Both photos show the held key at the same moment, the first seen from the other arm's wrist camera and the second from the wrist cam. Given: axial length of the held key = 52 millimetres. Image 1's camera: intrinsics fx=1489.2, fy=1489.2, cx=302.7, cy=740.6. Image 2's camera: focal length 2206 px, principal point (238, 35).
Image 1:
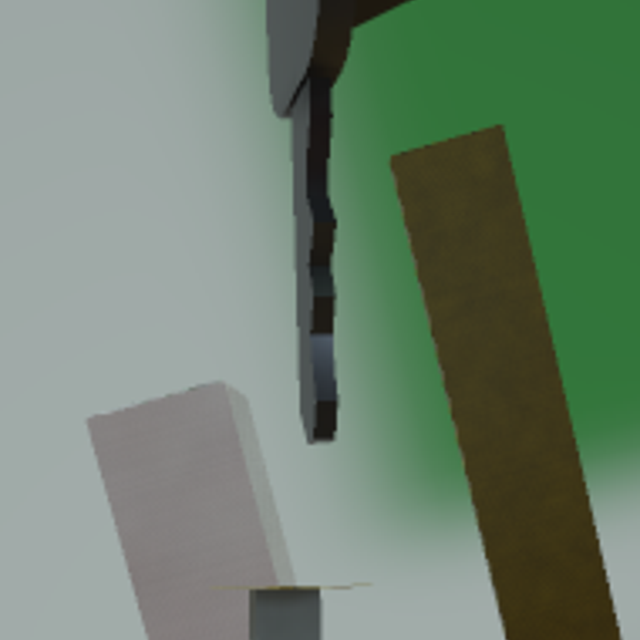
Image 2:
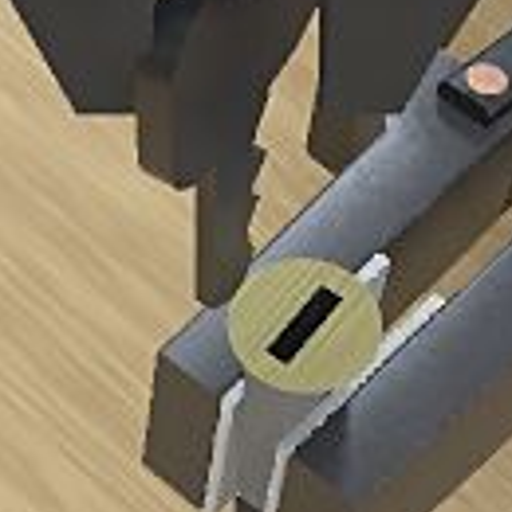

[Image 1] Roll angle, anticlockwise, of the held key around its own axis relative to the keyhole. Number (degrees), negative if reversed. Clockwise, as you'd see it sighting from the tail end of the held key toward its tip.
6
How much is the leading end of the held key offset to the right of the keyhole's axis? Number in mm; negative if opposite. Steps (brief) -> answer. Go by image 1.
Tip at (321, 441), keyhole at (282, 587)
Gap along the axis ≈ 12.1 mm
Pushed straight in, it lands at (324, 586)
Its miss has a component of 41.4 px to the right
Scale that way ≈ 12.06 px/mm
Offset = 41.4 / 12.06 = 3.4 mm
So: 3.4
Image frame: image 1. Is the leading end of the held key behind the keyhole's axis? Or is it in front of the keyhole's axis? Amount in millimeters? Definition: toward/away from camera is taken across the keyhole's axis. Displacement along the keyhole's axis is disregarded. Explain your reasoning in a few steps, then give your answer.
Image 1: tip at (321, 441), keyhole at (282, 587)
Image 2: tip at (228, 285), keyhole at (304, 324)
Let g be the gap along the axis, d the offset away from image 1's camera, and s the offset to the right in image 1
s ≈ 3.4 mm
In image 1 it looks 12.2 mm out along the axis: 1.0 g + 0.01 d = 12.2
In image 2 it looks 2.6 mm out along the axis: 0.5 g - 0.71 d + 0.49 s = 2.6
Solving: g = 12.1 mm, d = 7.2 mm
So: 7.2 mm behind
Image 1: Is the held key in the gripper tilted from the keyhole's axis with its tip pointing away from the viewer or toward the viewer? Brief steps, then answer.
If it were straight, the held key would be seen about 95° from end-on
It's seen about 96° from end-on
Its tail end leans 96 - 95 = 1° away from the viewer, so its tip points toward the viewer
So: Toward
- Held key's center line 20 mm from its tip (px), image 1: (314, 198)
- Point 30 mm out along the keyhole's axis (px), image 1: (273, 202)
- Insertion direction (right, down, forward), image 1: [0.02, 0.99, 0.11]
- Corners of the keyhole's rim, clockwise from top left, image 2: (321, 284), (343, 298), (286, 365), (264, 351)
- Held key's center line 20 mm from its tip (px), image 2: (232, 162)
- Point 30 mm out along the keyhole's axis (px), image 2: (326, 141)
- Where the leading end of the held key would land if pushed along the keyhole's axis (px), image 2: (224, 353)
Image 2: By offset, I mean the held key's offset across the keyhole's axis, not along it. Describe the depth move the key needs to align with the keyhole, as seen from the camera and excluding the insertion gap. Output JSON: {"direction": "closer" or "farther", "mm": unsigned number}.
{"direction": "farther", "mm": 3.8}
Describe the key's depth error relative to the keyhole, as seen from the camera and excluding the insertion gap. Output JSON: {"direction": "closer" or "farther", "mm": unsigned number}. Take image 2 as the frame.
{"direction": "closer", "mm": 3.8}
